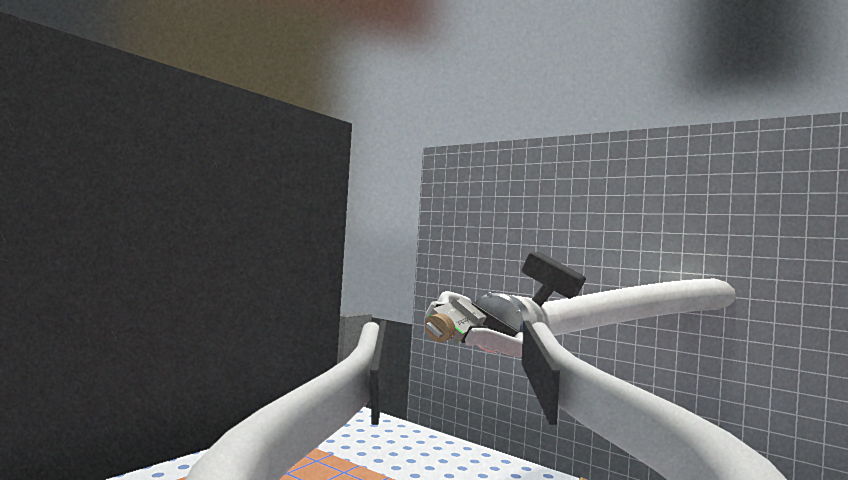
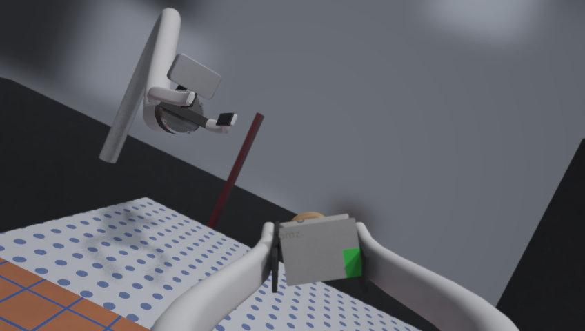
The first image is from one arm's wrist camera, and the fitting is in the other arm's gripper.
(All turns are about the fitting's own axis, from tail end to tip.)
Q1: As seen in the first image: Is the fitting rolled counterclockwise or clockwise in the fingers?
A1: clockwise
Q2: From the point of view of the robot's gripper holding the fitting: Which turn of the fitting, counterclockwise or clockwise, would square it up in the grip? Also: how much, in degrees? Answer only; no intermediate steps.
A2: 8° clockwise
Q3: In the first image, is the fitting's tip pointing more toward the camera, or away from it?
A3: toward
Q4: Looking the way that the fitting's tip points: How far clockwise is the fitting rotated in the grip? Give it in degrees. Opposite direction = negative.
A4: -8
